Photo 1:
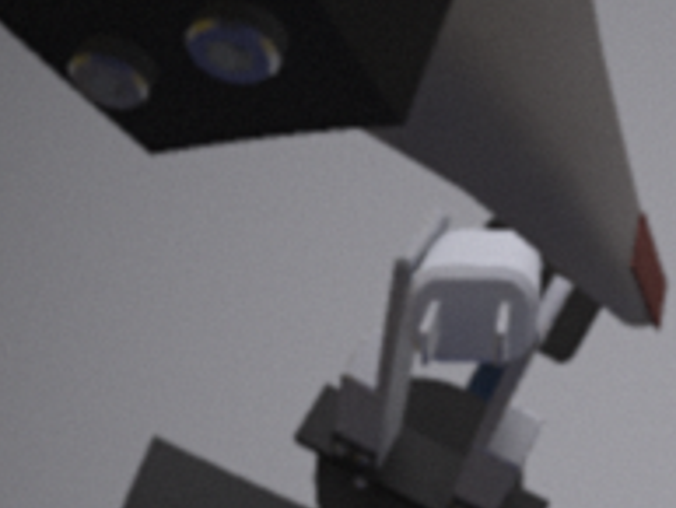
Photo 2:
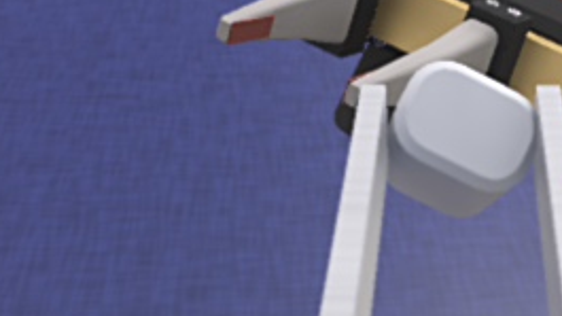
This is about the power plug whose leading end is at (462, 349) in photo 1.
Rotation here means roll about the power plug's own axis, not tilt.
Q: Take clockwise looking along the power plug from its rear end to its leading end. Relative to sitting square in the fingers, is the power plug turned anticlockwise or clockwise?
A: Clockwise
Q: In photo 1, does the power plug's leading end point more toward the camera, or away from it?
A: Toward
